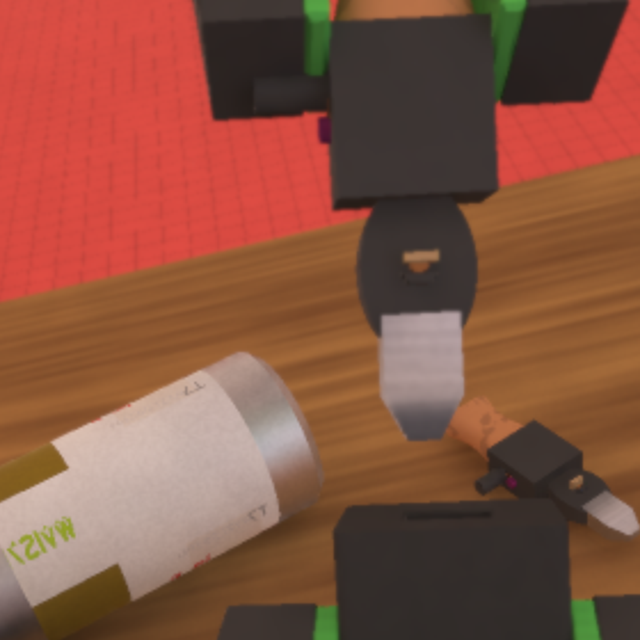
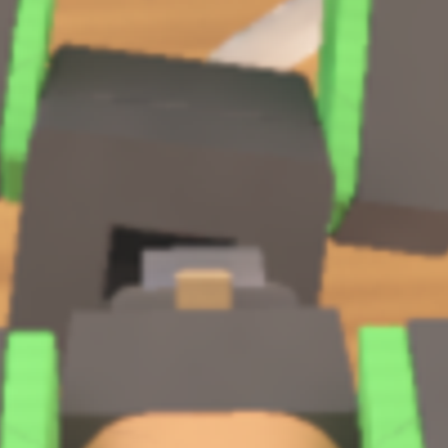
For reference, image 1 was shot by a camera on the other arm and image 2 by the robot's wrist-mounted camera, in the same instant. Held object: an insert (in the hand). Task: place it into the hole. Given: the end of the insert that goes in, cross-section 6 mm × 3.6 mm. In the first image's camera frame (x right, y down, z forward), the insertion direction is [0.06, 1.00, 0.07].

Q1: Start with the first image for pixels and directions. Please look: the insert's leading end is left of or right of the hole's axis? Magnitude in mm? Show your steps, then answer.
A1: Tip at x=423, y=439, hole at x=448, y=514
Gap along the axis ≈ 6.3 mm
Pushed straight in, it lands at x=427, y=520
Its miss has a component of 20.9 px left
Scale that way ≈ 12.77 px/mm
Offset = 20.9 / 12.77 = 1.6 mm
Answer: left, 1.6 mm
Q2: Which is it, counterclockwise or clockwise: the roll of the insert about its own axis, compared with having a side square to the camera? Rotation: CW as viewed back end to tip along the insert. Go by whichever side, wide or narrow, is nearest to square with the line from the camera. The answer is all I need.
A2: counterclockwise
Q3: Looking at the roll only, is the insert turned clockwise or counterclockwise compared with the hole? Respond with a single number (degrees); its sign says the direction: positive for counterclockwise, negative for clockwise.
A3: 9
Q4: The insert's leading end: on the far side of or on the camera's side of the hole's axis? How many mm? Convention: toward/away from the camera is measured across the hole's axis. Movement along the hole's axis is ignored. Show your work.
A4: The first image: tip at x=423, y=439, hole at x=448, y=514
The second image: tip at x=202, y=262, hole at x=166, y=272
Let g be the gap along the axis, d the offset away from the first image's camera, and s the offset to the right in the first image
s ≈ -1.6 mm
In the first image it looks 5.8 mm out along the axis: 0.99 g + 0.14 d = 5.8
In the second image it looks -0.6 mm out along the axis: 0.3 g + 0.95 d - 0.09 s = -0.6
Solving: g = 6.2 mm, d = -2.8 mm
Answer: camera's side, 2.8 mm
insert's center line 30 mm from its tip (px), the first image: x=404, y=45
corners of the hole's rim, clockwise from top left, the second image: x=111, y=227, x=232, y=242, x=222, y=317, x=102, y=301
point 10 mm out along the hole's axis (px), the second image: x=165, y=330
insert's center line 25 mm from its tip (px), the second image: x=208, y=440
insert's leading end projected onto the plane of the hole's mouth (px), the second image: x=201, y=229
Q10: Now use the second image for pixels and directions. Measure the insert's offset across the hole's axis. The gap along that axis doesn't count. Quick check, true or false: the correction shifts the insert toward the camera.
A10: False
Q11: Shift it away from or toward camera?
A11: Away
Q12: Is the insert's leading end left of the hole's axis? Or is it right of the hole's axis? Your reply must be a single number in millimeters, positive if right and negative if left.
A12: 2.0
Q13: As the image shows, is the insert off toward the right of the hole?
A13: Yes
